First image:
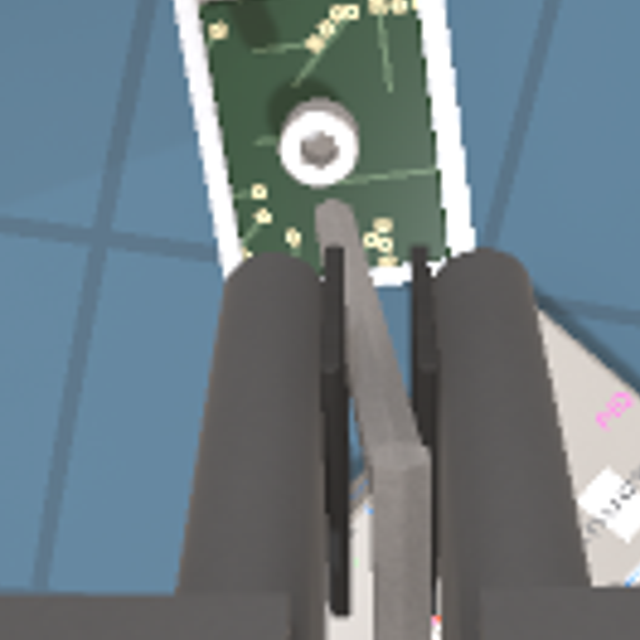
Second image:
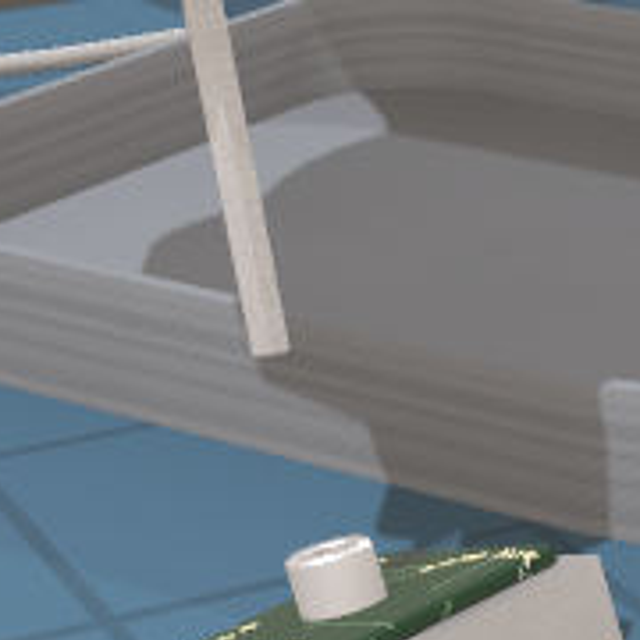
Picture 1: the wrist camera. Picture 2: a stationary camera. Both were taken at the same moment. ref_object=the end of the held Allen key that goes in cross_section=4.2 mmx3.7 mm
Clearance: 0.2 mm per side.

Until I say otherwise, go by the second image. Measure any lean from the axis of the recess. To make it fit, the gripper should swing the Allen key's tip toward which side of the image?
Right
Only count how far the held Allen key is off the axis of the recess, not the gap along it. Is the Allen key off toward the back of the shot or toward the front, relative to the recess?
Toward the front
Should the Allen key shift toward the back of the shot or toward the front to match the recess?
Toward the back
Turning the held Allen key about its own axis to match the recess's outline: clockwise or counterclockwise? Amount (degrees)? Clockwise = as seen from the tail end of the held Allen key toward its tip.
Hard to tell from this view: probably between 2.0 degrees clockwise and 29.0 degrees counterclockwise. I'd look again from closer, or from another side.
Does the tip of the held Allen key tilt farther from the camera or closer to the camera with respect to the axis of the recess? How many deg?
3.2 degrees farther
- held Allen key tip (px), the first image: (332, 216)
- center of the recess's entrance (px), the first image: (318, 150)
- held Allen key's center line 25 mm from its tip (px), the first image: (352, 293)
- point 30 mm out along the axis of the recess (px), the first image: (305, 238)
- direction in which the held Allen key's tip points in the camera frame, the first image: [-0.07, -0.38, 0.92]
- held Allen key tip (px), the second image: (270, 353)
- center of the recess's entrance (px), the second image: (327, 548)
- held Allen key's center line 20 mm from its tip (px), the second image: (230, 146)
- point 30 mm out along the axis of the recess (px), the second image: (237, 257)
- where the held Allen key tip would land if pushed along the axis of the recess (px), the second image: (331, 552)
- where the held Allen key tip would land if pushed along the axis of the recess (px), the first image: (338, 158)
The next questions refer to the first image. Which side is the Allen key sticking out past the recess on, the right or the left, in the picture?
right
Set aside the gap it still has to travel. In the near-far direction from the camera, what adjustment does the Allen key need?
Move it nearer the camera.
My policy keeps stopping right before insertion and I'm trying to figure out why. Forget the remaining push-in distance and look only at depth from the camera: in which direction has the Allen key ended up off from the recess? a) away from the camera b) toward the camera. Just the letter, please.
a
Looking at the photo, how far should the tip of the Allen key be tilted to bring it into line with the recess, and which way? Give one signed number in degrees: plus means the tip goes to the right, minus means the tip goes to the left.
5.3°
